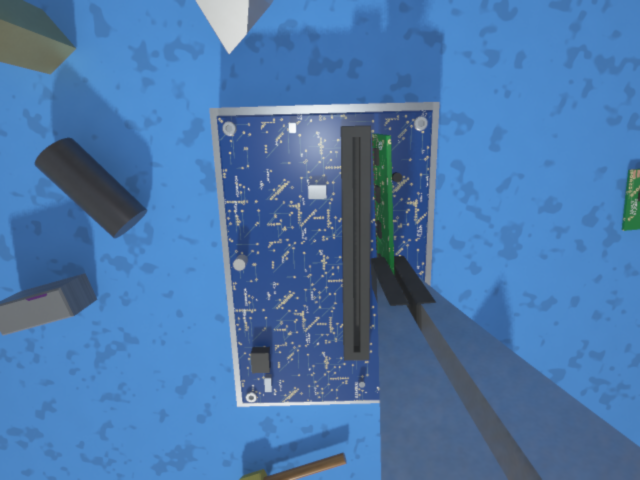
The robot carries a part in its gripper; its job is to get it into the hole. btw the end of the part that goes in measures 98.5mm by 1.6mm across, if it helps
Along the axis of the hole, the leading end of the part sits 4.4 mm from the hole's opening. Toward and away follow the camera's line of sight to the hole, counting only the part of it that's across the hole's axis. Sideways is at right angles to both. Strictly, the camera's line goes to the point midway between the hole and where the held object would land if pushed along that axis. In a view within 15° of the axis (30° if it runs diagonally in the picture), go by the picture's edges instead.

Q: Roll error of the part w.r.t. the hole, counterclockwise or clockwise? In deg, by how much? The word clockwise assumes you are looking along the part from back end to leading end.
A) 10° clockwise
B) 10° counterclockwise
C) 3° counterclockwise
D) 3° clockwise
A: C
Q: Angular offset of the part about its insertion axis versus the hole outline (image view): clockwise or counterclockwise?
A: counterclockwise
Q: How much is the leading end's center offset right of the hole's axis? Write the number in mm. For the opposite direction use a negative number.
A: 9.0
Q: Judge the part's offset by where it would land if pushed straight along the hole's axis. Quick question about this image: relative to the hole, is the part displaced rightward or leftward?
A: It's displaced rightward.
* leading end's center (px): [378, 250]
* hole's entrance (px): [356, 252]
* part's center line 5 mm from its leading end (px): [380, 254]
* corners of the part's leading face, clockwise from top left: [371, 140], [375, 140], [383, 344], [379, 344]
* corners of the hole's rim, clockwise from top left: [352, 139], [360, 139], [360, 350], [353, 350]
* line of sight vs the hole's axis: 17°
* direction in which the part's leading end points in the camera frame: [-0.02, -0.29, 0.96]
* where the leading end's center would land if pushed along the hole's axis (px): [376, 247]
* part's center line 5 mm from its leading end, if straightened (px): [379, 253]
